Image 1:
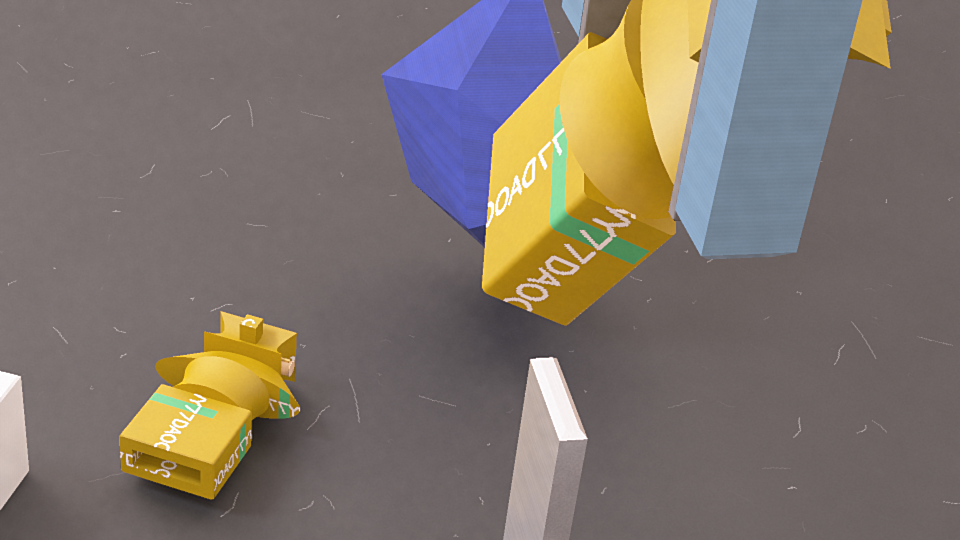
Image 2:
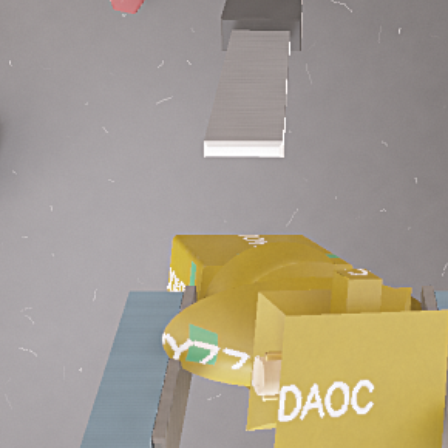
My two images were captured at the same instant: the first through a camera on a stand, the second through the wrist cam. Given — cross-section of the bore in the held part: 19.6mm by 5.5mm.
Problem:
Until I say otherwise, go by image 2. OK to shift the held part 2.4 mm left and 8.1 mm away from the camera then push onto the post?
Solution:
No. That move goes the wrong way. Swing the held part's tail end 18 degrees left and 26 degrees away from the camera, pivoting on its leading end. Twist it 9 degrees counterclockwise, as seen from its tail end. Shift the held part 2.4 mm left and 8.1 mm towards the camera. Then push it straight on.
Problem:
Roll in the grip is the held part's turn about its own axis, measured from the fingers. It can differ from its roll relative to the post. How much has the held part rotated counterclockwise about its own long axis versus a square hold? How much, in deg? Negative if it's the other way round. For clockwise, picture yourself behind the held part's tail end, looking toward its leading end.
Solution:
-5
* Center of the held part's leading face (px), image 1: [529, 227]
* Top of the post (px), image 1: [559, 392]
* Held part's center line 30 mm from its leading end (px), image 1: [665, 96]
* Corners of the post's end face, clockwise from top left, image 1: [539, 358], [552, 357], [579, 429], [565, 429]
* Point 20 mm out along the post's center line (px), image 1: [577, 280]
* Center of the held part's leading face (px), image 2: [238, 268]
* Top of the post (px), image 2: [243, 151]
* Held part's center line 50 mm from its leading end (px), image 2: [345, 366]
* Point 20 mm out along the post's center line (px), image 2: [235, 202]
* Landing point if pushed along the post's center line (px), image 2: [249, 183]
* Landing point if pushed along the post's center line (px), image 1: [504, 401]
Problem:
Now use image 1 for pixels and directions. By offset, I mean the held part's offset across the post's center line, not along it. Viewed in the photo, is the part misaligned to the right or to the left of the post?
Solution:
Left
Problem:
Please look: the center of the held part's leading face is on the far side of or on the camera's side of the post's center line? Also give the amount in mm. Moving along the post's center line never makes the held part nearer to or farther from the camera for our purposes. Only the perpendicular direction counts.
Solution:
Camera's side, 3.9 mm
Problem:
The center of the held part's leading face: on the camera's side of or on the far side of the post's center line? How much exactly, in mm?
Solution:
Camera's side, 3.9 mm
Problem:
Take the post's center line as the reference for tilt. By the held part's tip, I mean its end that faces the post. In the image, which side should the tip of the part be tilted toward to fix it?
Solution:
Right
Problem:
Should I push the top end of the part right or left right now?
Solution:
Left
